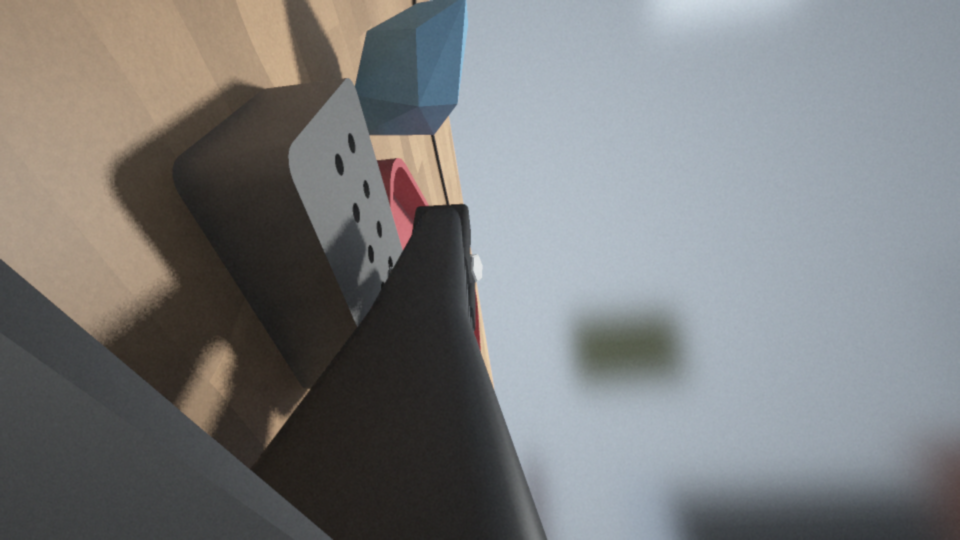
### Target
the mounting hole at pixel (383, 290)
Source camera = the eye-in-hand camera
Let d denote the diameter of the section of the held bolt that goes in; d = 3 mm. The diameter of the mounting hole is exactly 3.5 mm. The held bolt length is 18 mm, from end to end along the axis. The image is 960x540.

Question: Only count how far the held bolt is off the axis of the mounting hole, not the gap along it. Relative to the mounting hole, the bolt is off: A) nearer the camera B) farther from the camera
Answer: A

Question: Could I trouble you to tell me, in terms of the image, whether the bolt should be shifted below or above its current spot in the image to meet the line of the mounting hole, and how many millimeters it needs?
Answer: Below, 2.8 mm

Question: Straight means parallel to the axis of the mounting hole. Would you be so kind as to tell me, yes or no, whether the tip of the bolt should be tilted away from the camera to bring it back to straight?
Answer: No

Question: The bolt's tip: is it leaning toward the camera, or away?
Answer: away
